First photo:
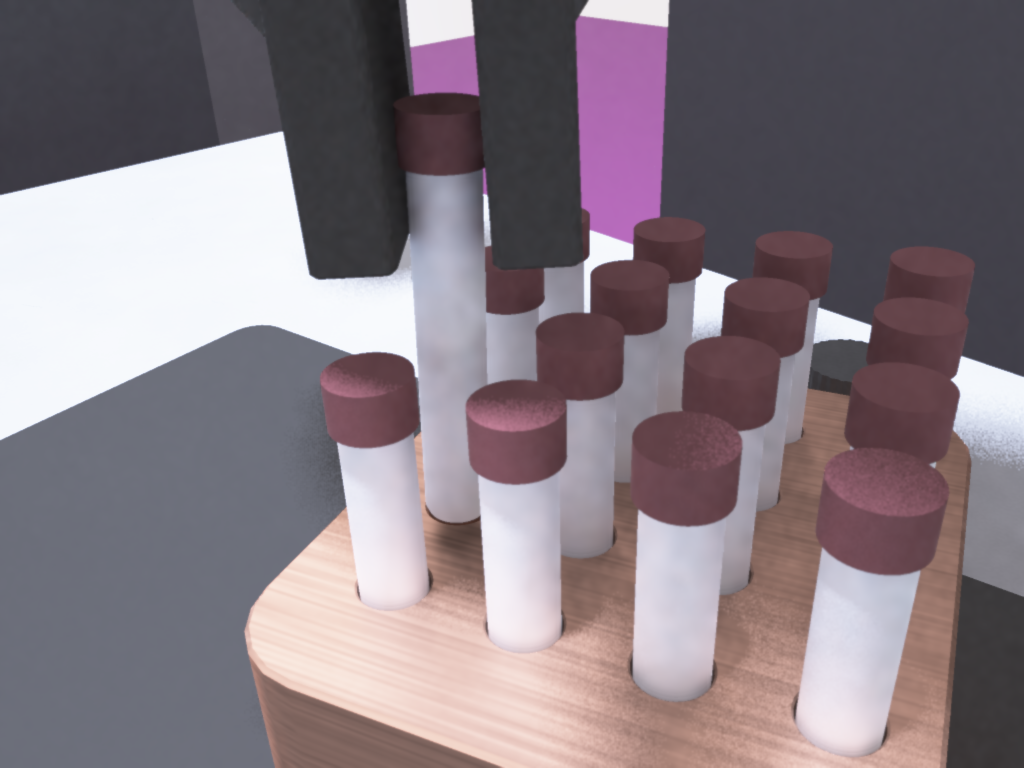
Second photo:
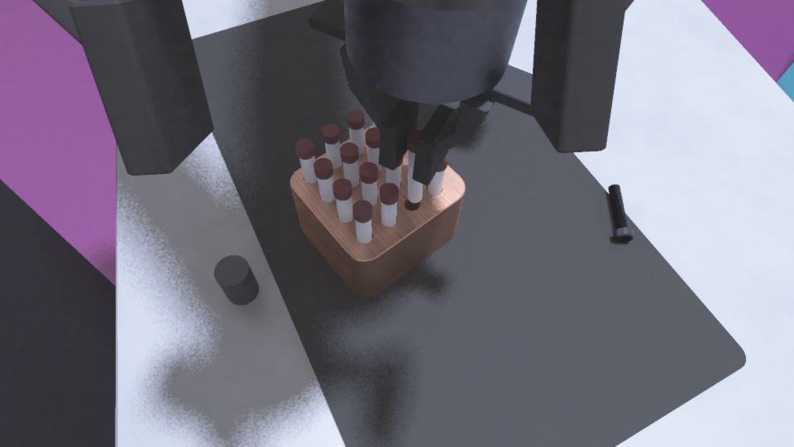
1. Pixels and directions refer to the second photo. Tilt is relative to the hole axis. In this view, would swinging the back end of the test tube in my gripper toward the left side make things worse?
Yes
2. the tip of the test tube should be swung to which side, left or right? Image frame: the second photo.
left
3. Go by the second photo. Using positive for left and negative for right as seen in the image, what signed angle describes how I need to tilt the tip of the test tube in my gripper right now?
1.7°
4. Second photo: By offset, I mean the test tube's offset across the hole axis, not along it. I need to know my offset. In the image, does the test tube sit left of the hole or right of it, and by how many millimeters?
Right of it, 1.2 mm
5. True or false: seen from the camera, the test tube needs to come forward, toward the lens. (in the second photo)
True
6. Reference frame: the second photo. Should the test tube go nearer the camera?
Yes
